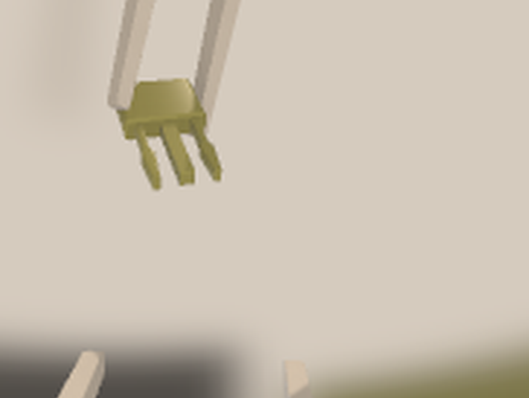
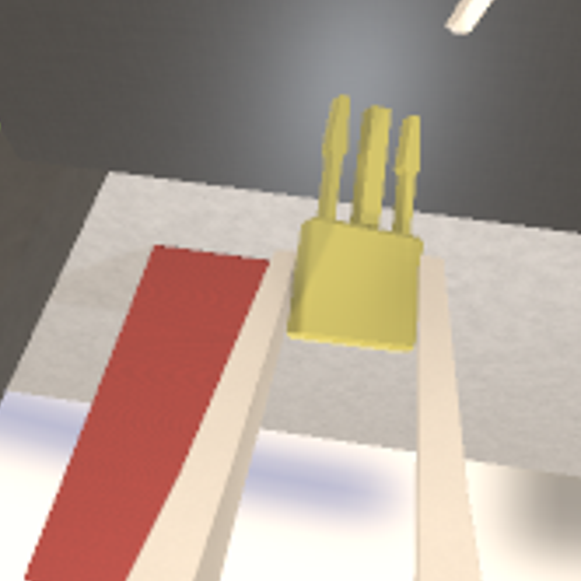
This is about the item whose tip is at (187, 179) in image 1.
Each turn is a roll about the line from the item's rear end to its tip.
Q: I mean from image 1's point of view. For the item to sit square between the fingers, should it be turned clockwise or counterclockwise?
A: Clockwise
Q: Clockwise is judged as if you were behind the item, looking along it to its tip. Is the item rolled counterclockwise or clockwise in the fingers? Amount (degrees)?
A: 30° clockwise
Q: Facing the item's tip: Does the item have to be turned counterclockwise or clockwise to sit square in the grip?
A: Clockwise
